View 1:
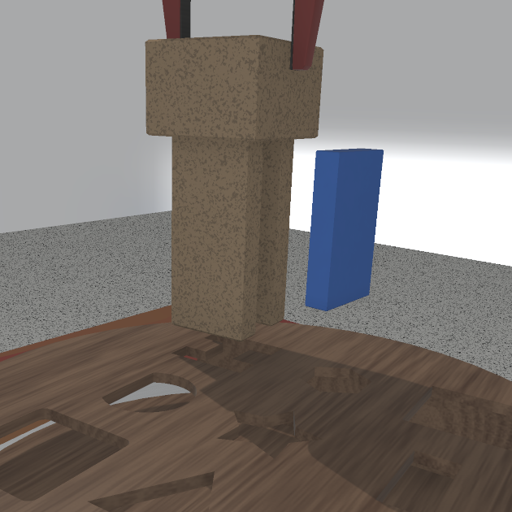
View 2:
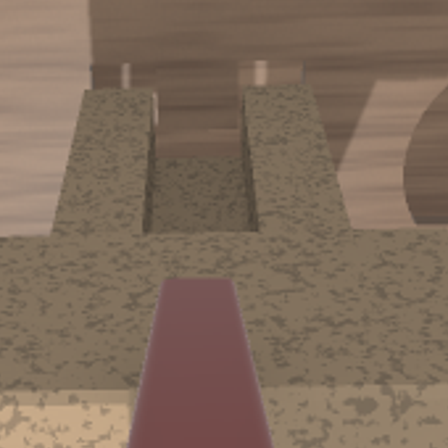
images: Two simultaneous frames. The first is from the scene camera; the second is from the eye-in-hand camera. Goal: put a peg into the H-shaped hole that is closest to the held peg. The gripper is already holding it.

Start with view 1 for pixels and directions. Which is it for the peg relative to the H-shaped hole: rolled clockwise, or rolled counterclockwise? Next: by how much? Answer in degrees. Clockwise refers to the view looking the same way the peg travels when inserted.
0°
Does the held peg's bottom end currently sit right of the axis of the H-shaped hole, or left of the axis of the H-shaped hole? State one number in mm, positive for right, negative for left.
0.0
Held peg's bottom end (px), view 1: (228, 323)
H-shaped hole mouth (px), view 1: (227, 350)
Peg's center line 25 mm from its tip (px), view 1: (230, 275)
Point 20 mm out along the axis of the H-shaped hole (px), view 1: (229, 313)
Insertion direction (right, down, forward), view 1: [-0.03, 0.95, 0.30]
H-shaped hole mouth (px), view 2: (198, 171)
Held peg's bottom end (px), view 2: (199, 198)
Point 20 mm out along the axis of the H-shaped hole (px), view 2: (199, 207)
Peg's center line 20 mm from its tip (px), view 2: (199, 237)
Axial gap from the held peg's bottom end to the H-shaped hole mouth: 14.9 mm
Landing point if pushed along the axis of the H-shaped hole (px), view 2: (198, 172)
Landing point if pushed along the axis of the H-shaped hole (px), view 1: (227, 350)
